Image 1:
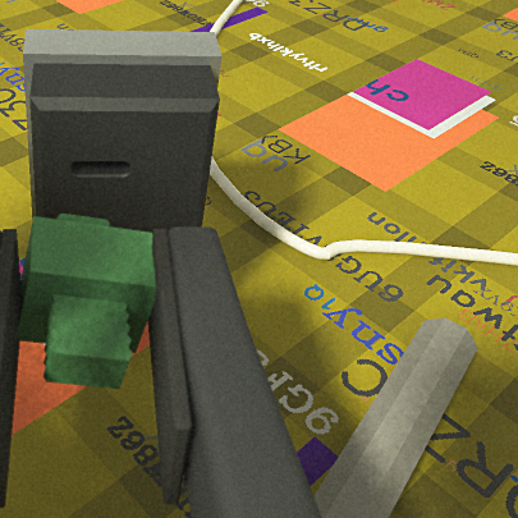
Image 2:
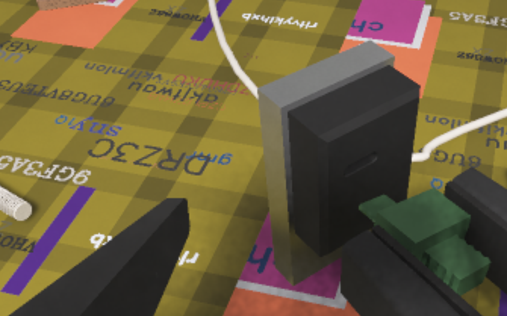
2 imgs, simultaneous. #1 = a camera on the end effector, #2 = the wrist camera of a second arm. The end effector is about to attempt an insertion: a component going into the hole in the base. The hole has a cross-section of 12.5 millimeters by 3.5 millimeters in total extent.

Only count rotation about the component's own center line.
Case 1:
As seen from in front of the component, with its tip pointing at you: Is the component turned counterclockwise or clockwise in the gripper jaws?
counterclockwise
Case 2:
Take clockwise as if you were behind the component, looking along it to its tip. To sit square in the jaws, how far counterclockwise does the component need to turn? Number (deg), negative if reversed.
11
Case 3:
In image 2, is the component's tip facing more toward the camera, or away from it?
away
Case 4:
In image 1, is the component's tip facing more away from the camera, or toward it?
away
